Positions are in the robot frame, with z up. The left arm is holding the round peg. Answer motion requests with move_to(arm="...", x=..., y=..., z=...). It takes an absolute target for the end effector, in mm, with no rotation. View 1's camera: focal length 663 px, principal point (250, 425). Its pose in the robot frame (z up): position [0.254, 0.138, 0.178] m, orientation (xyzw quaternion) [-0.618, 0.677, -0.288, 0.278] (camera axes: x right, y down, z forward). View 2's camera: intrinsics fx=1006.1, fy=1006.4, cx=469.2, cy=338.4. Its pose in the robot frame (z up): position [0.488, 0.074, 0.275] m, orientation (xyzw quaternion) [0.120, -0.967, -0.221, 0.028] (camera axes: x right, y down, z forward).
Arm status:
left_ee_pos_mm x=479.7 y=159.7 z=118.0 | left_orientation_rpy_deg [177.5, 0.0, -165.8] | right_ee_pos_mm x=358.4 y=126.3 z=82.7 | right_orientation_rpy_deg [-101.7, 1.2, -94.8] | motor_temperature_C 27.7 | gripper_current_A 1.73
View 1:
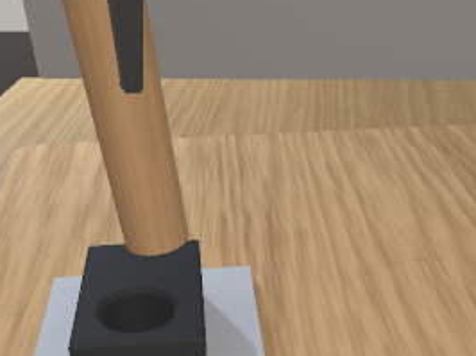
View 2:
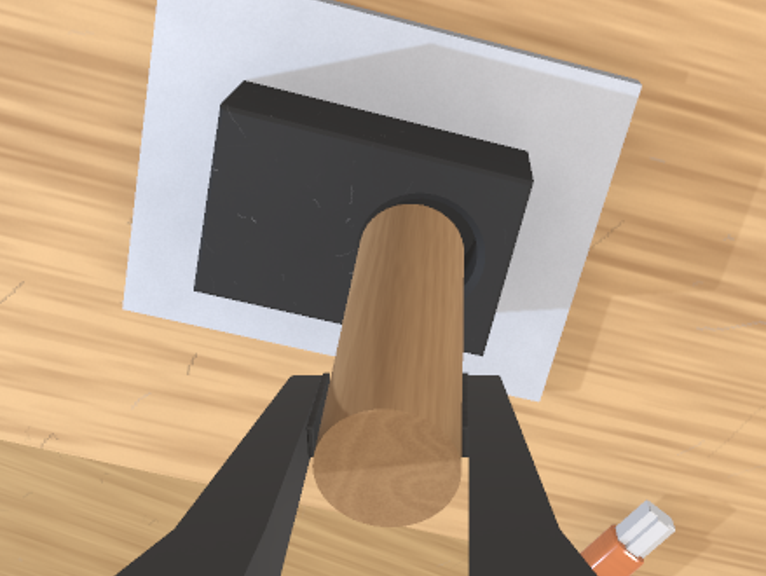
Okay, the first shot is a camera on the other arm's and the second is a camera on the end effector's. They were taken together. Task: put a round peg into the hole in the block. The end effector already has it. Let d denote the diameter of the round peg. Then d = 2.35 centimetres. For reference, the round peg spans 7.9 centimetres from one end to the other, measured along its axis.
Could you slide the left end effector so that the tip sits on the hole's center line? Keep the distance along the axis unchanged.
move_to(arm="left", x=476.4, y=170.4, z=118.0)
